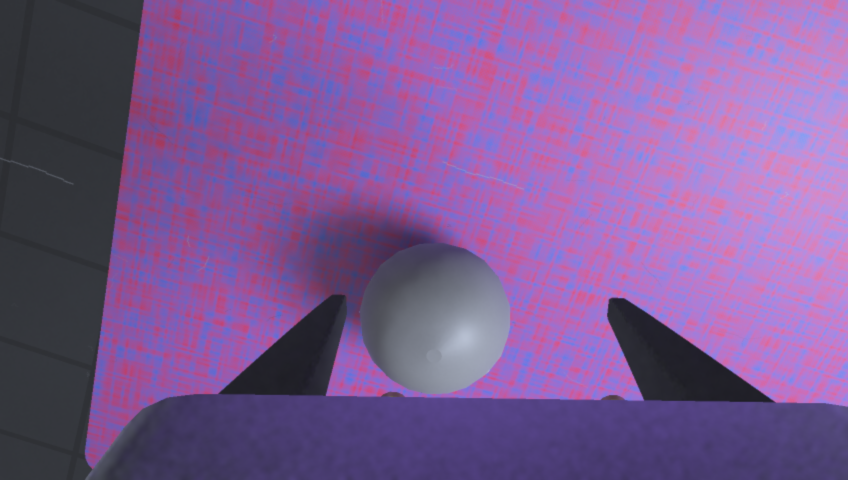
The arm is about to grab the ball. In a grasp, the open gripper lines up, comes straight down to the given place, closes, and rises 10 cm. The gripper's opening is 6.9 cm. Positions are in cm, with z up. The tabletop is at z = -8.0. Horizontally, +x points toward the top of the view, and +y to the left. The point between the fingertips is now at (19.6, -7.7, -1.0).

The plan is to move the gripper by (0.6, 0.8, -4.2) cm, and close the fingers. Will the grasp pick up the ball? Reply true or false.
false

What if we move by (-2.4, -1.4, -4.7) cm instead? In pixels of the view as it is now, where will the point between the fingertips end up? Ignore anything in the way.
(507, 307)
